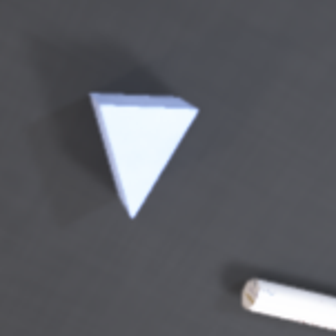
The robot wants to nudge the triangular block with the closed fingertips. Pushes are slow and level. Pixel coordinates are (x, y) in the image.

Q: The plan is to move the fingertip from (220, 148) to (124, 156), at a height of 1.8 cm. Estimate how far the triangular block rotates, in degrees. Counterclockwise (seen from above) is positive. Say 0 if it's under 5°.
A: -32
